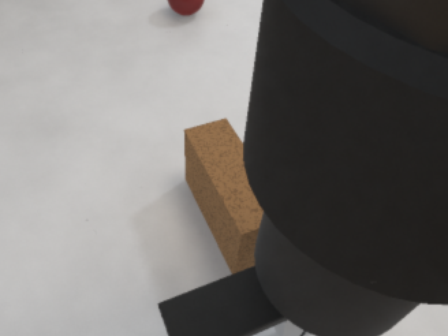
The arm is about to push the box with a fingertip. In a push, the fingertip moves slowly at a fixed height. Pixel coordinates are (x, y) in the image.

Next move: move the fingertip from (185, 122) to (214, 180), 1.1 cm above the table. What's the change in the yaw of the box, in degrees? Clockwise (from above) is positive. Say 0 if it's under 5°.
0

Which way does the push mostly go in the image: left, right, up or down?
down
